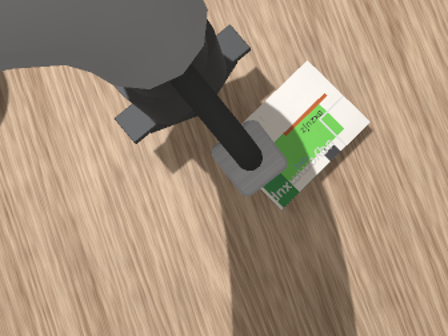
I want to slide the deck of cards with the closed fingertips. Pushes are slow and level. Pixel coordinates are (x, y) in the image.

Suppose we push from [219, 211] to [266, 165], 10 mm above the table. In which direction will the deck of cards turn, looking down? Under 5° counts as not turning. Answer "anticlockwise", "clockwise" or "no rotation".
no rotation
